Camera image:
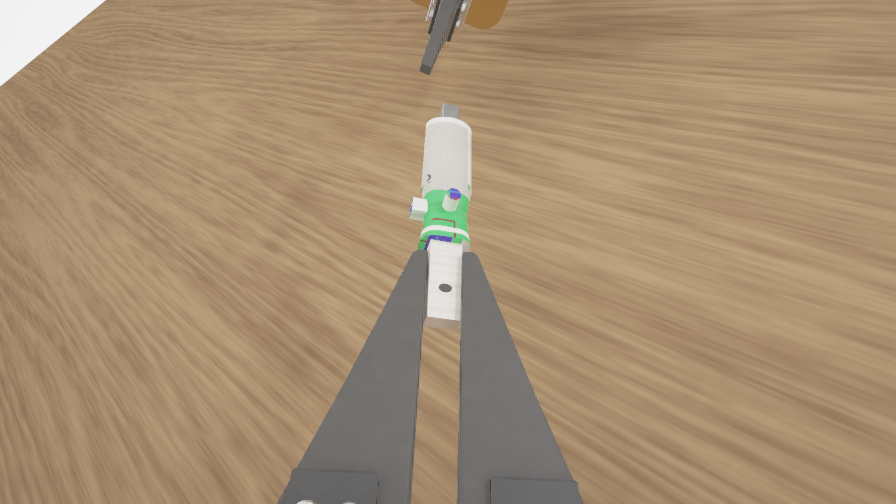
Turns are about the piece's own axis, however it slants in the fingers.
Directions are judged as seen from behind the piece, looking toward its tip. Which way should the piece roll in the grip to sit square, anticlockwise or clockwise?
anticlockwise

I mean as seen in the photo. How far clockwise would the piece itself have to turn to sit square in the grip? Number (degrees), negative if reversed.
-12
